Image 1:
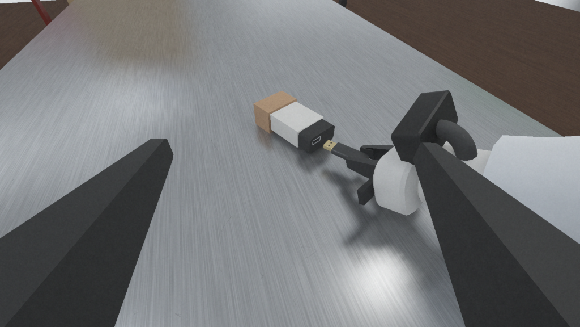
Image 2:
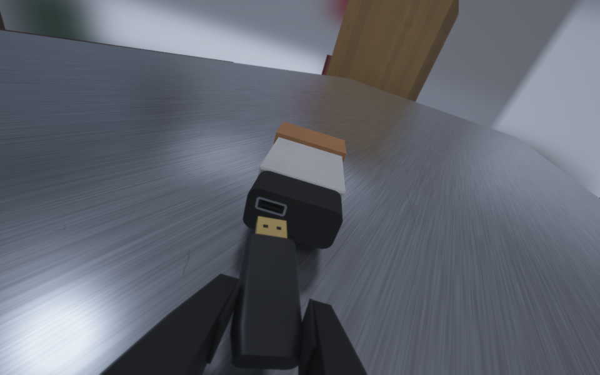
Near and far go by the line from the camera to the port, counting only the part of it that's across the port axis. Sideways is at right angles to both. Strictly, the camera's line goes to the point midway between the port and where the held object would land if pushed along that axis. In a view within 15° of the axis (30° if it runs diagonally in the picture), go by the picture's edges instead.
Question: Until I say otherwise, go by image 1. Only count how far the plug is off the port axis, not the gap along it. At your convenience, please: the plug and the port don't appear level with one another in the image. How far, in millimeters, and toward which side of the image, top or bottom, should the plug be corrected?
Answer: Toward the bottom, 2.6 mm
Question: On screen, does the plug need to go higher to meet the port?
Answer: No
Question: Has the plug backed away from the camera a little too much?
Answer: Yes
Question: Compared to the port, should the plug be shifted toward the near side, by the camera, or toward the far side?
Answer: Toward the near side, 1.1 mm.
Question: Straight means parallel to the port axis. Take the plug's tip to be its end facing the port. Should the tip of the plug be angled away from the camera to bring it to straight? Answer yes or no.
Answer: yes
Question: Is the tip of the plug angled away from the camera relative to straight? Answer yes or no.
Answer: no
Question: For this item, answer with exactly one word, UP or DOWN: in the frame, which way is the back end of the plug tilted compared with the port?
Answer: UP
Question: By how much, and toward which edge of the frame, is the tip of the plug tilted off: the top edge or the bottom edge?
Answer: 8° toward the bottom edge
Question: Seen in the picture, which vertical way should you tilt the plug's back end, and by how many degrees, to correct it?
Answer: Down, 8°
